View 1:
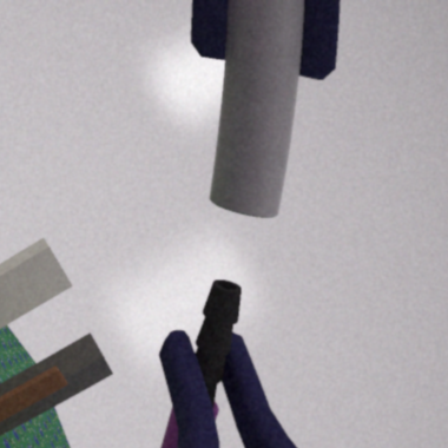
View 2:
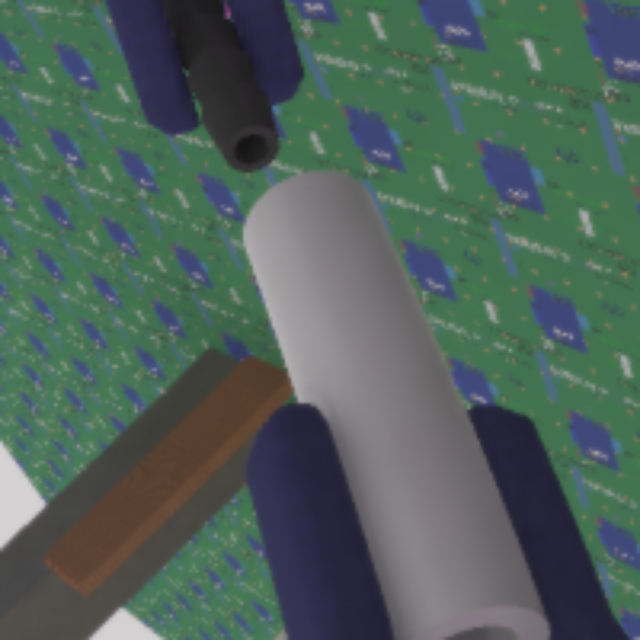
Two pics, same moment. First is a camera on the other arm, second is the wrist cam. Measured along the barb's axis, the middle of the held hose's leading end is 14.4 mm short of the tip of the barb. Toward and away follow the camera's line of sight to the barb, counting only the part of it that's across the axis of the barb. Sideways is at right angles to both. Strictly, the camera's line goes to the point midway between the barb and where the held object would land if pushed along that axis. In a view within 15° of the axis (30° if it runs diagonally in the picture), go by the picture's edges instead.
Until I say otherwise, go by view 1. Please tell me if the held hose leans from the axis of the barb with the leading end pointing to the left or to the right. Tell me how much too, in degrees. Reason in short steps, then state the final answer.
Leading end at [243, 207]
30 mm back along its center line: [265, 11]
If it were straight, that would be at [265, 11]
The difference has a component of 0.0 px to the left
At about 6.95 px/mm, that's 0.0 / 6.95 = 0.0 mm
Its rear end leans asin(0.0 / 30) = 0° that way
=> 0°
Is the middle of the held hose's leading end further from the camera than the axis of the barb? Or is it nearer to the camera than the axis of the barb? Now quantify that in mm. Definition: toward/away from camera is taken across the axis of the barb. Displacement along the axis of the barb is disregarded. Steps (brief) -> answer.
View 1: leading end at [243, 207], barb at [227, 285]
View 2: leading end at [308, 222], barb at [251, 149]
Let g be the gap along the axis, d the offset away from view 1's camera, and s the offset to the right in view 1
s ≈ 0.1 mm
In view 1 it looks 12.3 mm out along the axis: 0.94 g + 0.35 d = 12.3
In view 2 it looks 2.0 mm across the axis (right is positive): -0.59 d - 0.8 s = 2.0
Solving: g = 14.4 mm, d = -3.5 mm
=> 3.5 mm nearer
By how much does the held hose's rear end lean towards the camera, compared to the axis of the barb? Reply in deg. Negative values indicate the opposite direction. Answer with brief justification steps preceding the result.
Leading end at [243, 207]
30 mm back along its center line: [265, 11]
If it were straight, that would be at [265, 11]
The difference has a component of 0.0 px further from the camera
At about 1.09 px/mm, that's 0.0 / 1.09 = 0.0 mm
Its rear end leans asin(0.0 / 30) = 0° that way
=> 0
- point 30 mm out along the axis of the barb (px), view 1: [257, 105]
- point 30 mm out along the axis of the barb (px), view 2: [347, 397]
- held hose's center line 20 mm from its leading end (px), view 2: [381, 408]
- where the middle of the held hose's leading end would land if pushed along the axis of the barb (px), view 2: [263, 116]
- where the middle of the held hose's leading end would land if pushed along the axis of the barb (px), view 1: [226, 293]
